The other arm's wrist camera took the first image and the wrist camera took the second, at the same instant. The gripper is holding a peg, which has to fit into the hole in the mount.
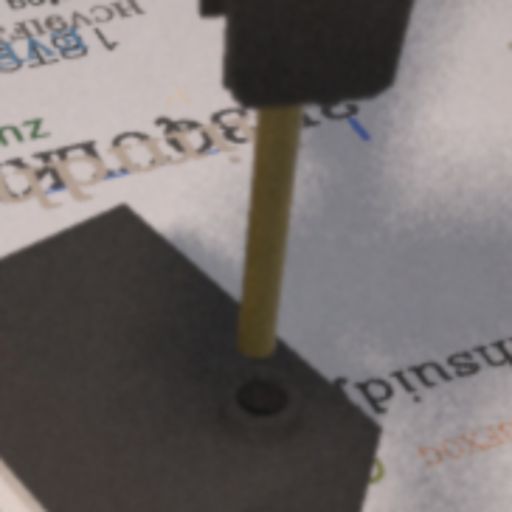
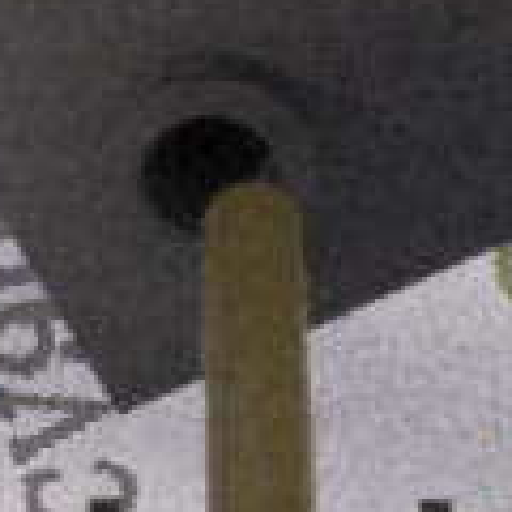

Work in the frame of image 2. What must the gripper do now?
Shift the peg 2.1 mm left and 0.9 mm away from the camera. Then guide it straight in.
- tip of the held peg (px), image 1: (255, 347)
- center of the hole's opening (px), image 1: (261, 395)
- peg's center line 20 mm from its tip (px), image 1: (269, 213)
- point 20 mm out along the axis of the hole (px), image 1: (275, 273)
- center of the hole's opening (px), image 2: (210, 180)
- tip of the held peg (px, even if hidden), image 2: (251, 223)
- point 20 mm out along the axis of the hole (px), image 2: (212, 367)
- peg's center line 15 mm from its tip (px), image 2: (256, 368)
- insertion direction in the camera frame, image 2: [0.02, -0.45, 0.90]
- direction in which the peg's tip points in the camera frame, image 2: [0.02, -0.45, 0.90]
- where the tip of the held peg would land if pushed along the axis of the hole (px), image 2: (249, 163)
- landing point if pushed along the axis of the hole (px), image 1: (251, 385)
